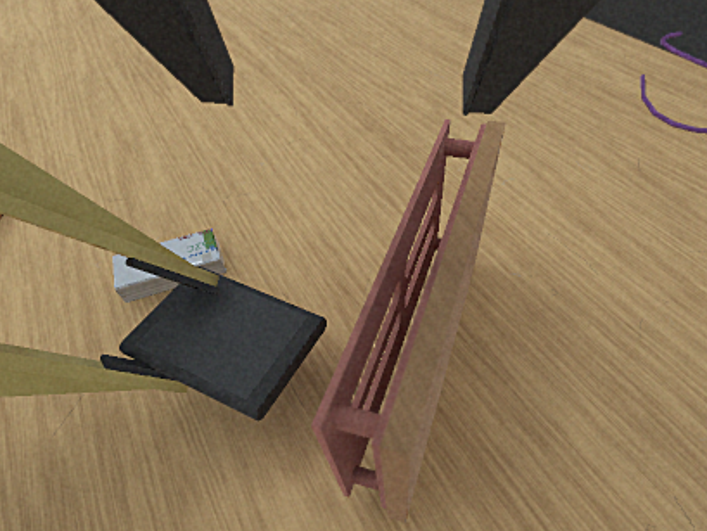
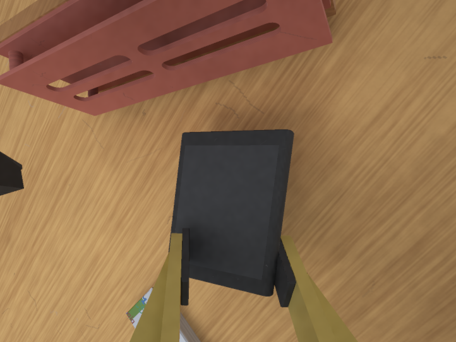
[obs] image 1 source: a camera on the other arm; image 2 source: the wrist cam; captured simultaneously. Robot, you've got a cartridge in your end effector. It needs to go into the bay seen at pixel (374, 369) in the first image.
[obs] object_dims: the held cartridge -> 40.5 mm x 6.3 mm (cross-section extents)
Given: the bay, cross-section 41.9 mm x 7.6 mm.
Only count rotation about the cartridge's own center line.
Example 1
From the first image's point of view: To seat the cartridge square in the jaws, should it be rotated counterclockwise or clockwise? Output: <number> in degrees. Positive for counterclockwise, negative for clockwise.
31

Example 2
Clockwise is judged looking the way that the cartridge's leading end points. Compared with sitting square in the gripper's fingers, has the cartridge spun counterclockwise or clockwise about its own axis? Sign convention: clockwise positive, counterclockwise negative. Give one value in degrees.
-31

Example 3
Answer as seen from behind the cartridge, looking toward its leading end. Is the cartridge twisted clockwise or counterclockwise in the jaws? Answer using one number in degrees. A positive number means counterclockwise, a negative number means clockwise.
31
